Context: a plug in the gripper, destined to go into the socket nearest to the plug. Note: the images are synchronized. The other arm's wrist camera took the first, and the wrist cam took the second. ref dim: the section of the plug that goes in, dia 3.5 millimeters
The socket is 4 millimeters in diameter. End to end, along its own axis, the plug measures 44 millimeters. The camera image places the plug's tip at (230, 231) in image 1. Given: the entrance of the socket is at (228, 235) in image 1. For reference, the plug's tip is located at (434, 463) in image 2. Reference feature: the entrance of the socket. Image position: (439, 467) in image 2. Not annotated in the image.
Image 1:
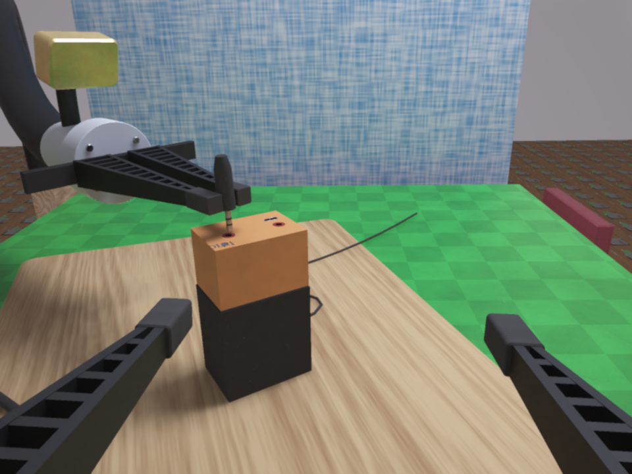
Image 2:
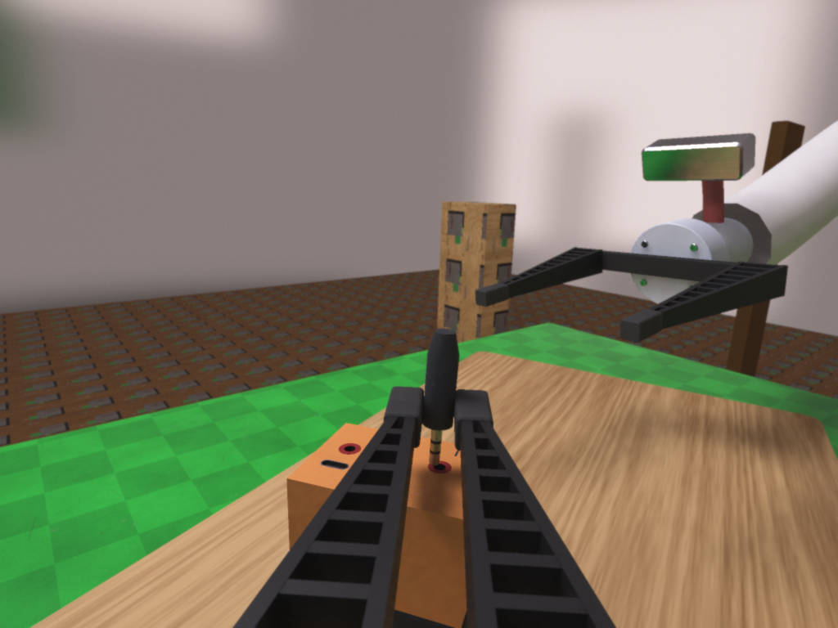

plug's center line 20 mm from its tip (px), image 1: (226, 198)
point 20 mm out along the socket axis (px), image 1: (225, 201)
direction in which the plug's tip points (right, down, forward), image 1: [0.05, 0.92, 0.39]
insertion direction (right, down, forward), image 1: [0.02, 0.93, 0.36]
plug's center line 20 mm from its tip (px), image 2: (439, 405)
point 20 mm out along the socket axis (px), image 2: (442, 409)
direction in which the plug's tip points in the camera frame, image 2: [-0.07, 0.97, 0.25]
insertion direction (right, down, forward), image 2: [-0.03, 0.97, 0.24]
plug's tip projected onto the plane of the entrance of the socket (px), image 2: (433, 468)
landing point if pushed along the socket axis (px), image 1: (230, 234)
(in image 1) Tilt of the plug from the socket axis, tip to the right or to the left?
right
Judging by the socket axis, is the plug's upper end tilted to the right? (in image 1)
no
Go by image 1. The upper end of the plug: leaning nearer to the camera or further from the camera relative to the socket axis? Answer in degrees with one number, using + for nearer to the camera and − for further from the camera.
+1
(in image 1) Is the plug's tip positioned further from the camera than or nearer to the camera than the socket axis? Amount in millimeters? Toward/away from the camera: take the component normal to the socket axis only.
2 mm further
